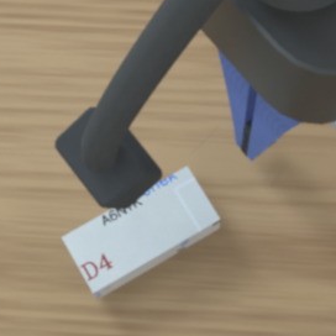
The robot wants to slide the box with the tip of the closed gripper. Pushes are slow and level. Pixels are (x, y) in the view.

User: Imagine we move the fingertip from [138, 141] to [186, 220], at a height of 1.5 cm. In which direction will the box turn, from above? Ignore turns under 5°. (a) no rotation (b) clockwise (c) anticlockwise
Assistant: b
